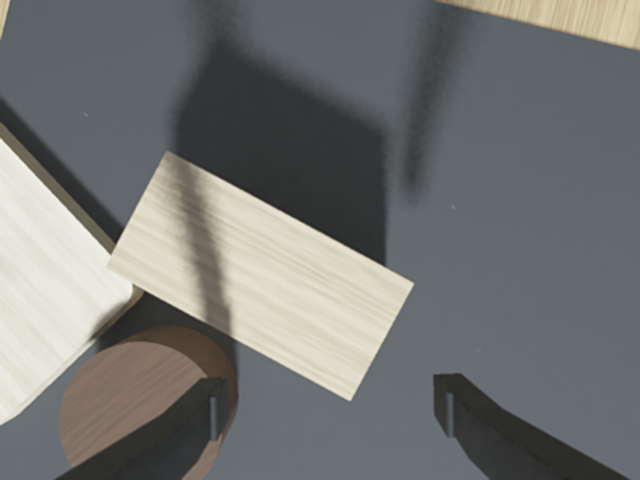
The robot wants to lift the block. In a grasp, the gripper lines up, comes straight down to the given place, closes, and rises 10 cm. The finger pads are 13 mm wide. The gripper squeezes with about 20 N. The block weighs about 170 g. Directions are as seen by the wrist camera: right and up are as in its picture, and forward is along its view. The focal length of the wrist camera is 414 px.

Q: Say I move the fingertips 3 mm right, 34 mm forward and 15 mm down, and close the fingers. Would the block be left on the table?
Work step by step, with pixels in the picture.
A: Open fingertips: (254, 401) and (416, 399)
Their height above the table: 39 mm
Way in: clear.
Between the pads: nothing. They close 4 mm to the side of it.
Answer: Yes.

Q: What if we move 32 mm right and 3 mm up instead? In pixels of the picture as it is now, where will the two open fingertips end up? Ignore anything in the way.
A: (328, 387) and (532, 383)

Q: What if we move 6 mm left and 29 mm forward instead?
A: (229, 369) and (396, 366)

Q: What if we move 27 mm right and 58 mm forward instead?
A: (314, 349) and (456, 347)
